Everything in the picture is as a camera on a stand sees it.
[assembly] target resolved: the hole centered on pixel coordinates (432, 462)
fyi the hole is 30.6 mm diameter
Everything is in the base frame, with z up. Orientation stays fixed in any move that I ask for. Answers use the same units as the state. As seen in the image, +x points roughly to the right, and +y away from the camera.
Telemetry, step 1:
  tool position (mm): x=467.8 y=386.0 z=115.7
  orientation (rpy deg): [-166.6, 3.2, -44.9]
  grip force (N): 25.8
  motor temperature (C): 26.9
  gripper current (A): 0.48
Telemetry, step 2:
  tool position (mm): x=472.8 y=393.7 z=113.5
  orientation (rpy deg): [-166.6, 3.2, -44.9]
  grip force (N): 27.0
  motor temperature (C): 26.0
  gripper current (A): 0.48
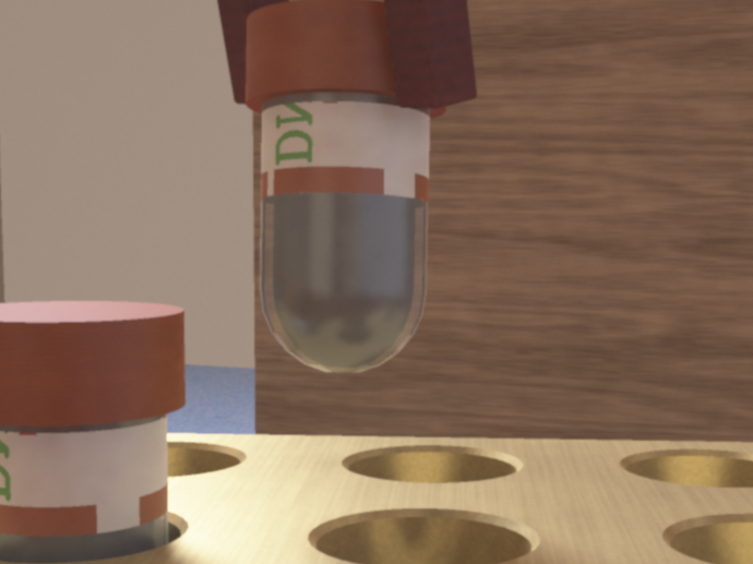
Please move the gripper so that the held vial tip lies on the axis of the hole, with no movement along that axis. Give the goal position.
x=487.2 y=414.4 z=113.5
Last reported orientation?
[-166.6, 3.2, -44.9]
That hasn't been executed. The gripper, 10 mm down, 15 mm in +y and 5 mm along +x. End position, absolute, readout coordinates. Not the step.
x=477.8 y=408.7 z=103.5
